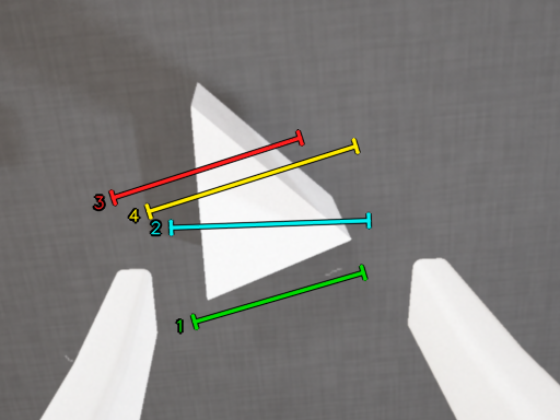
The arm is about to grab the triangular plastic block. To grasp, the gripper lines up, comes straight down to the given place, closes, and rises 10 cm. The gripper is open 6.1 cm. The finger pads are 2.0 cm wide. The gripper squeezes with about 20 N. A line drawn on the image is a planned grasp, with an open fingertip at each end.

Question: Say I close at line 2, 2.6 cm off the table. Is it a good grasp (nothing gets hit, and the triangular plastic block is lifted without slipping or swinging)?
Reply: Yes.
